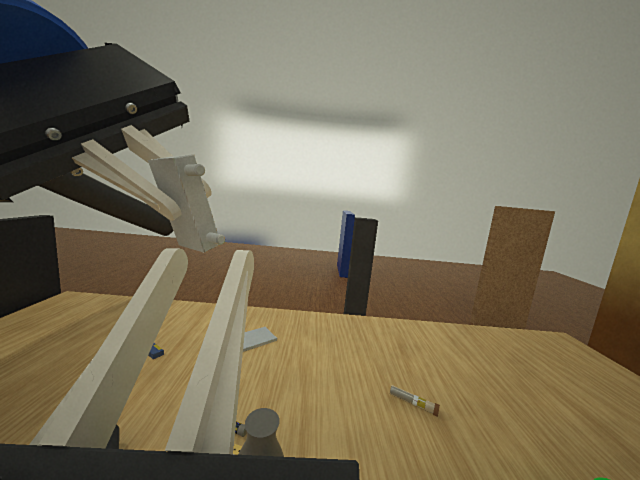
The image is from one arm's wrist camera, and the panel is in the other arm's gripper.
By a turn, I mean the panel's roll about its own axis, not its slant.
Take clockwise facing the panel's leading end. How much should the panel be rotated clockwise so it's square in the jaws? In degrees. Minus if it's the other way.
-15

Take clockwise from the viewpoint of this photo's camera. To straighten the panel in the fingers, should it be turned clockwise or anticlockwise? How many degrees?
anticlockwise, 15°

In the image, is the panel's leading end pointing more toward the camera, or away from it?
toward
